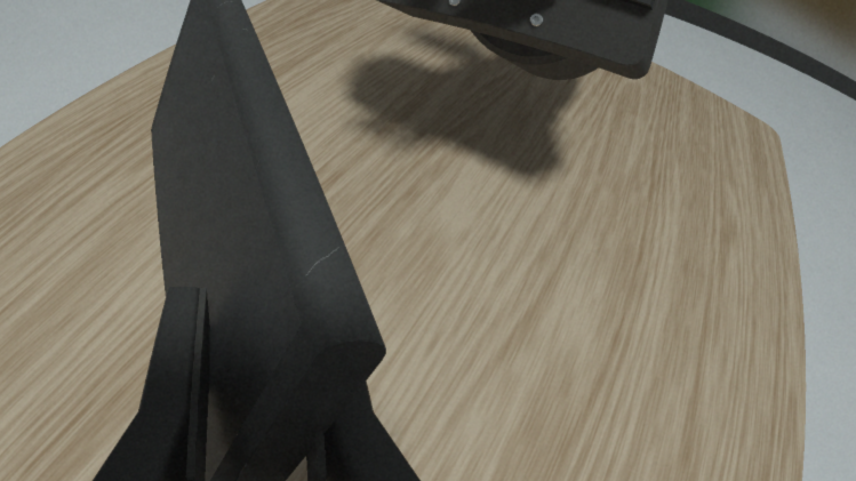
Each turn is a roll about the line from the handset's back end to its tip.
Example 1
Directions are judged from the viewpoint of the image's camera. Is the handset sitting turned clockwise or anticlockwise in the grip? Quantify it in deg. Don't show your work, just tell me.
clockwise, 18.5°
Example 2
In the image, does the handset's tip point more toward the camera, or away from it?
away
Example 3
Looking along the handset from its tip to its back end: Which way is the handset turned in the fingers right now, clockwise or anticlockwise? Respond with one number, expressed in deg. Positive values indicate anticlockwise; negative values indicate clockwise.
18.5
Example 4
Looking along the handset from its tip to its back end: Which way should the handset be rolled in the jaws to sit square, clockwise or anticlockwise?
clockwise
